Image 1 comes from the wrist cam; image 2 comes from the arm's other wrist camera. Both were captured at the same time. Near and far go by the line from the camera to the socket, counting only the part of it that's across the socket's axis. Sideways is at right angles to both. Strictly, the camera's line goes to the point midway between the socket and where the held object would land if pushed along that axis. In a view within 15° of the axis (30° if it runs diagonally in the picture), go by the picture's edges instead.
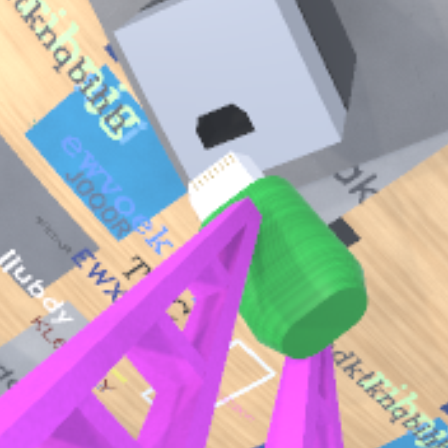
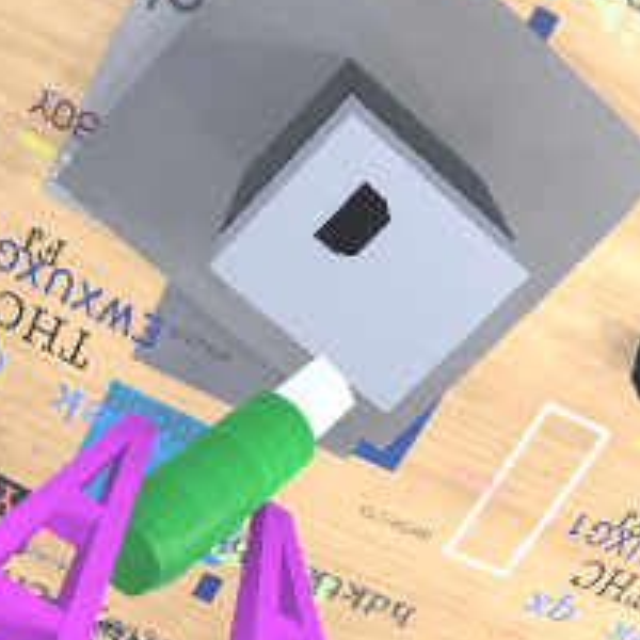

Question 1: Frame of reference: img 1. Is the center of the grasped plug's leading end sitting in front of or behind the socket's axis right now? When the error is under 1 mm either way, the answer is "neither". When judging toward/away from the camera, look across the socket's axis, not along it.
In front
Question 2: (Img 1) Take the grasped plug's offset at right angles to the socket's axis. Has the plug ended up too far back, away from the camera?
No
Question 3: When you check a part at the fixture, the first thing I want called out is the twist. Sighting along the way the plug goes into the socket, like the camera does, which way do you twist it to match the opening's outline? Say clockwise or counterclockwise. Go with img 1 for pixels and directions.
clockwise
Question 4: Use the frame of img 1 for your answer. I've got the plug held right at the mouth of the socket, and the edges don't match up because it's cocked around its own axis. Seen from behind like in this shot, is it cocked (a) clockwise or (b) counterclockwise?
b
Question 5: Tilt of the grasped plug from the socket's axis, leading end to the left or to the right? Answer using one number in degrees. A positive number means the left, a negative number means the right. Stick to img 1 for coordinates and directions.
+32
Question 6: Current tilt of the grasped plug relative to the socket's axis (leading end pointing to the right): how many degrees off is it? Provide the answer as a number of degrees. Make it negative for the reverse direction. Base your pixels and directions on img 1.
-32
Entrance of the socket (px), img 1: (222, 125)
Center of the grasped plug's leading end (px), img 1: (220, 180)
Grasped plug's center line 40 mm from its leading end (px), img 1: (304, 297)
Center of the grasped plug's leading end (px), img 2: (319, 398)
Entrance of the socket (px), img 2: (356, 223)
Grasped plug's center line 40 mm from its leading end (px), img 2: (159, 529)
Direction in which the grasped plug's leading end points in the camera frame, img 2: [0.52, -0.29, 0.80]
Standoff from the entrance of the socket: 54.1 mm
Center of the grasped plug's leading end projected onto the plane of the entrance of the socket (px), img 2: (325, 282)
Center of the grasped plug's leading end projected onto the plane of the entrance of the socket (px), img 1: (261, 94)
